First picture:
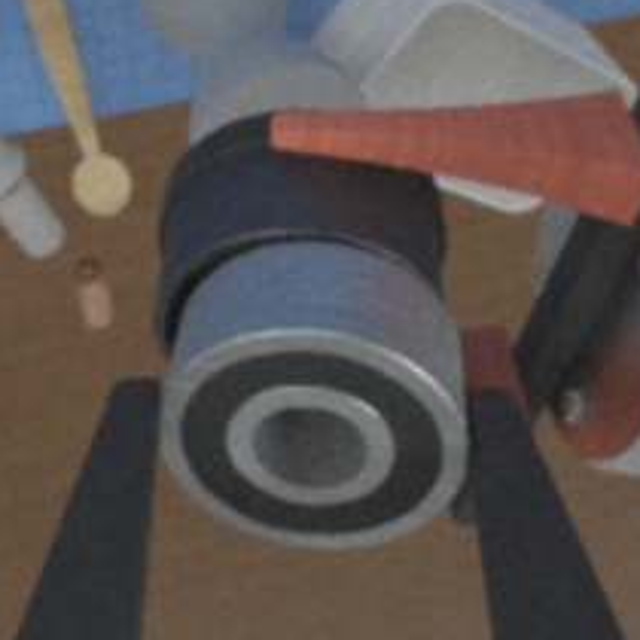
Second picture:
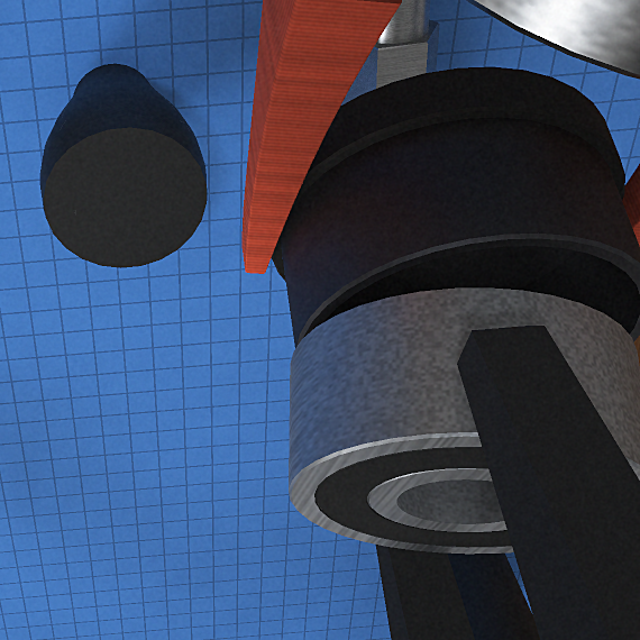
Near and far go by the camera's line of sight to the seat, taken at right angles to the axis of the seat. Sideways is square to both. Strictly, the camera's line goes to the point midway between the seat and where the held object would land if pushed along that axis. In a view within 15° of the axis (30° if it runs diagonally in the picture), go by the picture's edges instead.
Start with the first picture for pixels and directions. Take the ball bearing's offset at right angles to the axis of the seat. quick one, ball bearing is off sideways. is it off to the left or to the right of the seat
to the right

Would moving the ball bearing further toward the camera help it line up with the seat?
No

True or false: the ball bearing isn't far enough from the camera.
True

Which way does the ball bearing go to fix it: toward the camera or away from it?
Away from the camera, 3.5 mm.

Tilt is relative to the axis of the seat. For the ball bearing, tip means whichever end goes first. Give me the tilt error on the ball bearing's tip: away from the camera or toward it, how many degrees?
Away from the camera, 7.1°

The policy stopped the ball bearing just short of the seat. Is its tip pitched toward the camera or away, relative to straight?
Its tip is pitched away from the camera.

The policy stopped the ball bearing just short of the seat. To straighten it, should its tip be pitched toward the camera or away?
Its tip should be pitched toward the camera.

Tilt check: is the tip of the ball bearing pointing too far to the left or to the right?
right

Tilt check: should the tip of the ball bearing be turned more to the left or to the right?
left

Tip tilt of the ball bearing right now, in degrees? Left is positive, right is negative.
-3.6°
